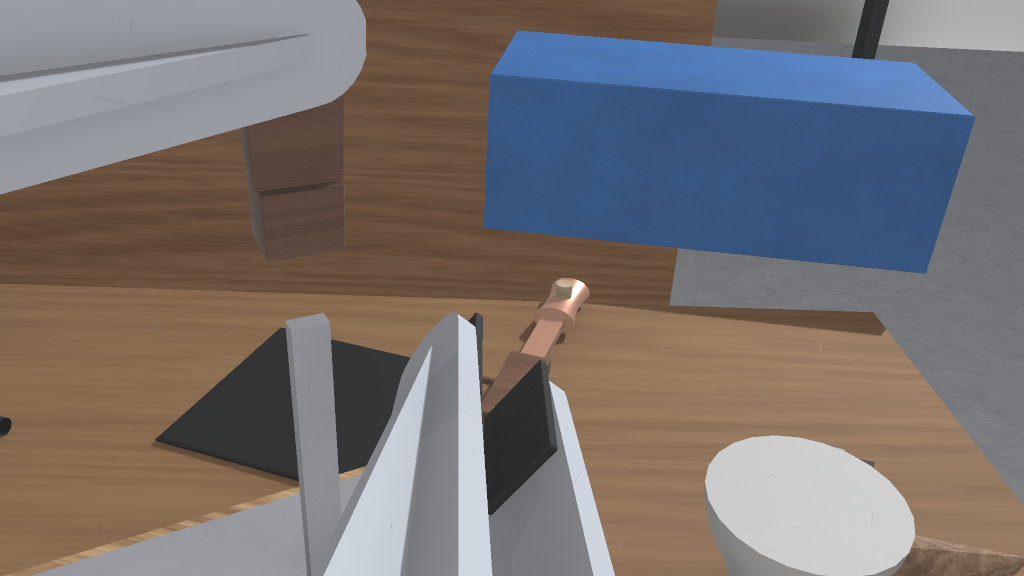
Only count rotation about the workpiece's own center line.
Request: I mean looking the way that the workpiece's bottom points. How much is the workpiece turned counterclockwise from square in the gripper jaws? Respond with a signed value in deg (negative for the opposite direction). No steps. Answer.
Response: -15

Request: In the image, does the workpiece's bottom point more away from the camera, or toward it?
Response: away
